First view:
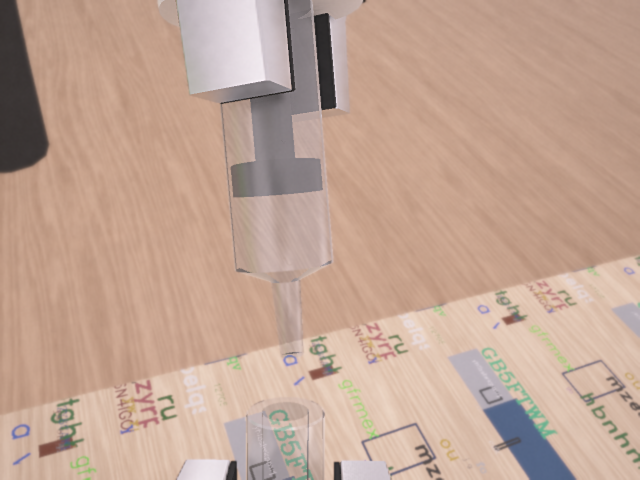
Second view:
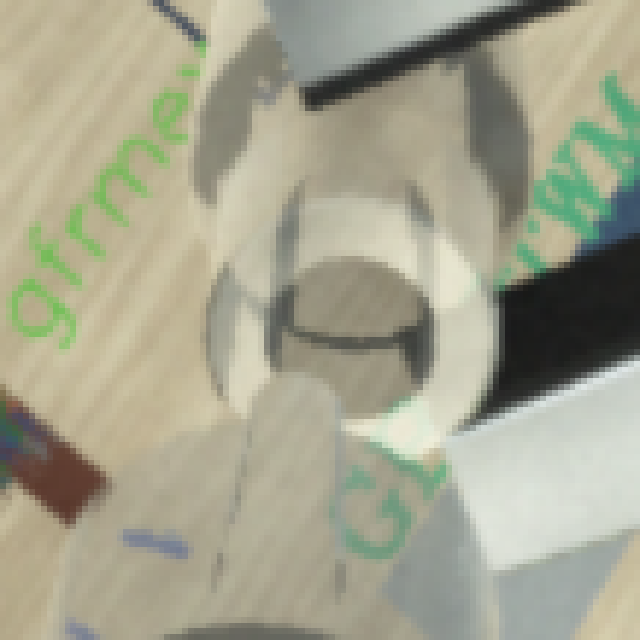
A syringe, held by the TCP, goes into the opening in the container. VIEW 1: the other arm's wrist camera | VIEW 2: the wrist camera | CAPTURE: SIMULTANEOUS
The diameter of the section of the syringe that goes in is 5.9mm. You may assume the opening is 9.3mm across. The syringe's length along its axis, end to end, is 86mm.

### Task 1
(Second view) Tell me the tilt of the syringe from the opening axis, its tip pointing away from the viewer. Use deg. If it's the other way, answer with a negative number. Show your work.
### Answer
If it were straight, the syringe would be seen about 23° from end-on
It's seen about 29° from end-on
Its back end leans 29 - 23 = 6° away from the viewer, so its tip points toward the viewer
Answer: -6
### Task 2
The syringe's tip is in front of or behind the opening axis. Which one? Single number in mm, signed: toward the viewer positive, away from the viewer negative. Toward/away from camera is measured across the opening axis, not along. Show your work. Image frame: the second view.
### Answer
The second view: tip at [295, 415], opening at [351, 339]
The first view: tip at [292, 355], opening at [285, 411]
Let g be the gap along the axis, d the offset away from the second view's camera, and s the offset to the right in the second view
s ≈ -2.6 mm
In the second view it looks 3.9 mm out along the axis: 0.38 g + 0.93 d + 0.02 s = 3.9
In the first view it looks 10.8 mm out along the axis: 0.92 g + 0.18 d - 0.34 s = 10.8
Solving: g = 10.8 mm, d = -0.2 mm
Answer: 0.2
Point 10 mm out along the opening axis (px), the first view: [285, 362]
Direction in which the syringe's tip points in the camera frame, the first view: [0.08, 1.00, 0.04]
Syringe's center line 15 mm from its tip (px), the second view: [279, 578]
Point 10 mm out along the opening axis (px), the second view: [347, 415]
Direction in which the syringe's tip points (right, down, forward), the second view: [0.04, -0.26, 0.96]
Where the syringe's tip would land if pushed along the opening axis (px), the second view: [302, 333]
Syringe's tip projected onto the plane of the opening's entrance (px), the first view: [292, 406]
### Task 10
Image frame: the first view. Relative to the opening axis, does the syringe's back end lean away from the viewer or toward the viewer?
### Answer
Away
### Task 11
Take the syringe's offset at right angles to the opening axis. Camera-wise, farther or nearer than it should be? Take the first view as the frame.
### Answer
Farther
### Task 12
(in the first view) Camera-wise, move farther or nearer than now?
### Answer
Nearer
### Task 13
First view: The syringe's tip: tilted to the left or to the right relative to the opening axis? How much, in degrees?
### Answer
Right, 5°
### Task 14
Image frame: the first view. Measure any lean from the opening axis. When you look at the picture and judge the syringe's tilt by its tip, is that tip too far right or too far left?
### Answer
The tip is too far right.
